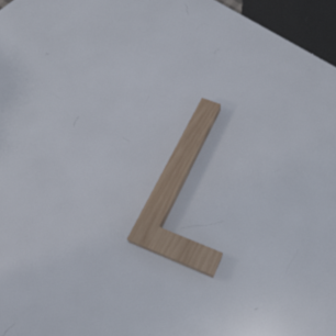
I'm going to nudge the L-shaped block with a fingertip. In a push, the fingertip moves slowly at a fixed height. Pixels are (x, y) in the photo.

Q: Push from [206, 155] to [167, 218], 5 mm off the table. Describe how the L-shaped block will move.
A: It slides along with almost no turn.

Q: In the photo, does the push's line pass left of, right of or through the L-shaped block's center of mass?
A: Through it

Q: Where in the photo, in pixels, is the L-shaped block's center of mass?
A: [179, 190]
